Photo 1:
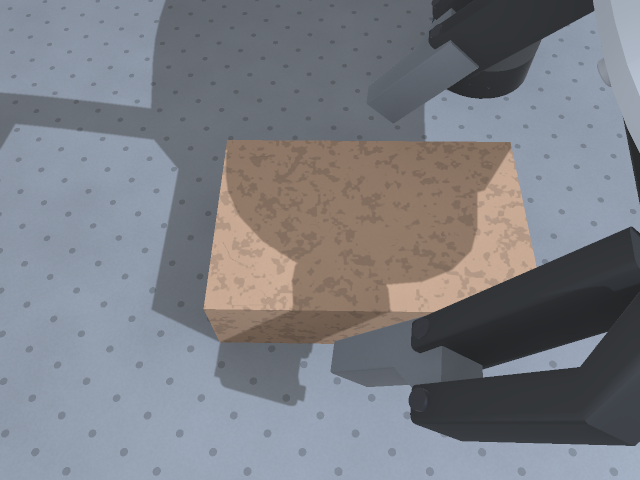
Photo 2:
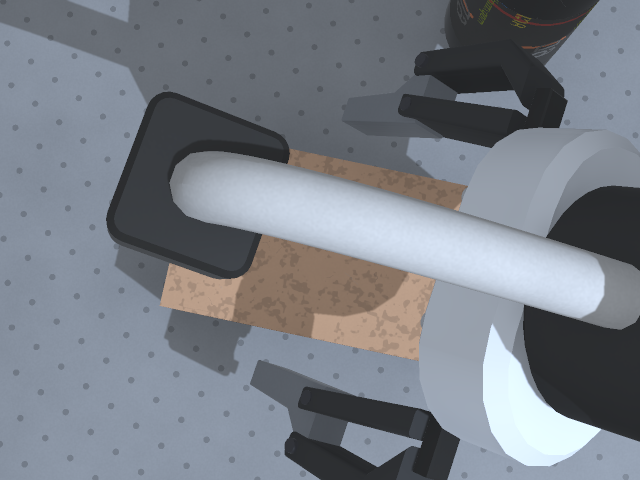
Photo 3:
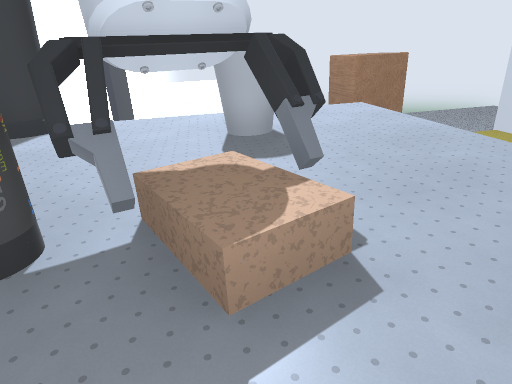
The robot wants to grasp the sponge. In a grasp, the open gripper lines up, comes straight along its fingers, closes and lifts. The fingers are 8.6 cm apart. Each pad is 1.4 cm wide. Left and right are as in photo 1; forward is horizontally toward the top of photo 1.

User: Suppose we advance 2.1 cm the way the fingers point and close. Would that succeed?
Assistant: Yes
